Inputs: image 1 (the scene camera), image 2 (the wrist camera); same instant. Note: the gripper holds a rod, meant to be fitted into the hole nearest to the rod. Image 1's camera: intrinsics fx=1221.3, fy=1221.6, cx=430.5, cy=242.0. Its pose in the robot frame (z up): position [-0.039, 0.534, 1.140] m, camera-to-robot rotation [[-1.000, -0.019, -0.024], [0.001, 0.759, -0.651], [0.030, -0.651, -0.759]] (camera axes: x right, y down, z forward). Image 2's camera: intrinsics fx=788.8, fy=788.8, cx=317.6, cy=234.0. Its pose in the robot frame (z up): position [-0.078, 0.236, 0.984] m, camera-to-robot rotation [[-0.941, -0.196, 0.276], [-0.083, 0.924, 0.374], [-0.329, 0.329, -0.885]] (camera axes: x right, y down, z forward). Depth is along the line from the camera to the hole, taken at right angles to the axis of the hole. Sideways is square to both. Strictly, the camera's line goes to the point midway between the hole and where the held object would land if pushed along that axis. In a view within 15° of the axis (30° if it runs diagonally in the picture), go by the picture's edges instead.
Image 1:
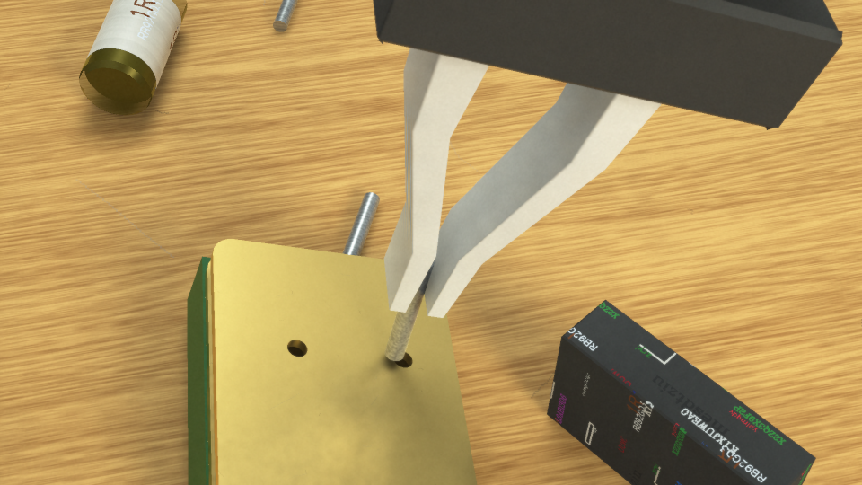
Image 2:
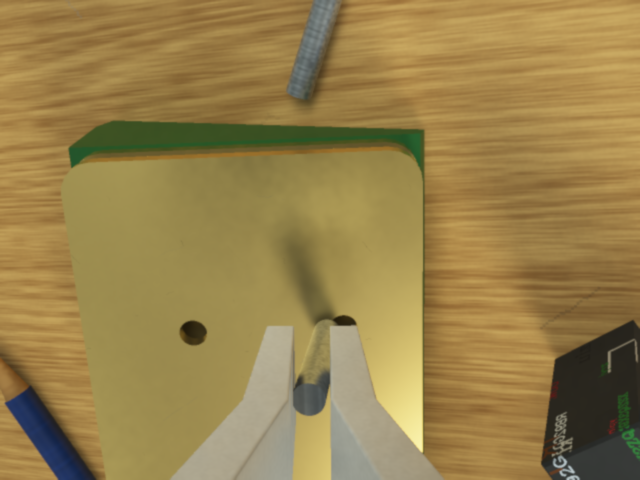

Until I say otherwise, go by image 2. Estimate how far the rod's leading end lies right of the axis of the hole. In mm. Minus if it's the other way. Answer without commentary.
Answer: -4

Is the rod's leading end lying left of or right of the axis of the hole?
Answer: Left

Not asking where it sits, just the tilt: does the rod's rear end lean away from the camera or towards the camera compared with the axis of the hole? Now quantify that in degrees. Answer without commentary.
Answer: 9.0 deg towards

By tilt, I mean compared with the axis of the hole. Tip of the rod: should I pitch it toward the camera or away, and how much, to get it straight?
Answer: Toward, 9.0°

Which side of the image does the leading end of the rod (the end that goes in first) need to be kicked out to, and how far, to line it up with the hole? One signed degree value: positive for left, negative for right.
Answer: 4.8°
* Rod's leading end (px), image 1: (394, 354)
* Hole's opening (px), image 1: (403, 359)
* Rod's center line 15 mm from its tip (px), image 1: (405, 318)
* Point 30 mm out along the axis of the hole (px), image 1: (437, 298)
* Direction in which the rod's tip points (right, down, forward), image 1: [-0.24, 0.76, 0.60]
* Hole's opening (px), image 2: (343, 327)
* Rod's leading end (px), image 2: (327, 332)
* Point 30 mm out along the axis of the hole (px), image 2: (347, 400)
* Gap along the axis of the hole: 2 mm
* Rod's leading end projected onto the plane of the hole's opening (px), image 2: (327, 328)
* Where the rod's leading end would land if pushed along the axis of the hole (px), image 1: (391, 358)

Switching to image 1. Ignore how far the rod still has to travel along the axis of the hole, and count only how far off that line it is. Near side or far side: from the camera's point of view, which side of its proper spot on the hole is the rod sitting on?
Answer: Near side

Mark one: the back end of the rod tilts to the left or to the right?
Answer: left

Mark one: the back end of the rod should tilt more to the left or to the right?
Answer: right
